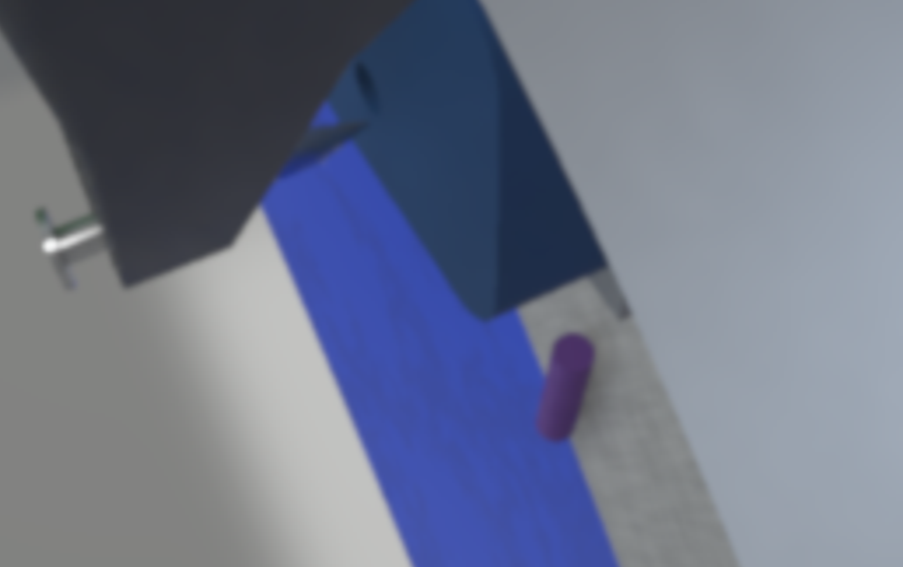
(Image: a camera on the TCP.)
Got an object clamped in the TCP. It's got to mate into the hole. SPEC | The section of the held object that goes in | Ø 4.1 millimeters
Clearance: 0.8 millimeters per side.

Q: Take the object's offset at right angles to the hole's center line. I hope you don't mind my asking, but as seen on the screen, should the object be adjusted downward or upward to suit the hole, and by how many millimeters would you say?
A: Upward, 3 mm
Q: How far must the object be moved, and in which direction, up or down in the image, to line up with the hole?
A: 3 mm up
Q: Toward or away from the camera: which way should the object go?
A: Toward the camera
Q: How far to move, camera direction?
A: 4 mm toward the camera.
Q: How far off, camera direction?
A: 4 mm too far from the camera.
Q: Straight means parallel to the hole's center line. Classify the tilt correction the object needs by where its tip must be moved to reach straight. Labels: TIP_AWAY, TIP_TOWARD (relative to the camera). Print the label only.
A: TIP_AWAY
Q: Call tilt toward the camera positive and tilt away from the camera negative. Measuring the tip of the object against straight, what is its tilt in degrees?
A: +5°
